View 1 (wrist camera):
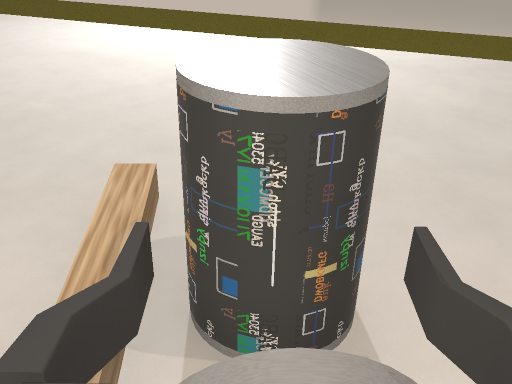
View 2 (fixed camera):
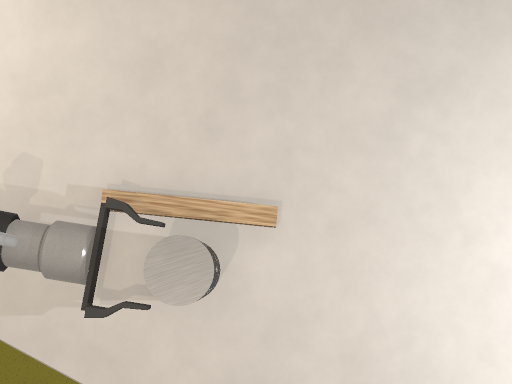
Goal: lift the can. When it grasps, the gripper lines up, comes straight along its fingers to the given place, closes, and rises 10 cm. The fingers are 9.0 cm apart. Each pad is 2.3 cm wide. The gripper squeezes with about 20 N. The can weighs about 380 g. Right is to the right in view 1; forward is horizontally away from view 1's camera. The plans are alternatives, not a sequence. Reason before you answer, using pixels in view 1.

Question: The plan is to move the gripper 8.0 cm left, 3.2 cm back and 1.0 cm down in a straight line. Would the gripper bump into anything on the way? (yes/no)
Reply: Path of the gripper's tip: [280, 252] to [19, 338]
Height above the table: 5.2 cm to 4.2 cm
Nothing is in the way.
Answer: no

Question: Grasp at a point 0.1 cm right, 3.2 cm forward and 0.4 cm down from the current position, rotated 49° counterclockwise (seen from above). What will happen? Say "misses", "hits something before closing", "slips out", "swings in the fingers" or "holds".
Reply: Open fingertips: [197, 264] and [338, 176]
Their height above the table: 4.8 cm
Way in: clear.
The fingers overlap it by 3.6 cm from their tips.
Width at the pads: 7.3 cm
Once gripped, the pads press on it about 5° from head-on.
Weight: about 380 g
Center of mass: [276, 198]
The pads can hold that.
Answer: holds
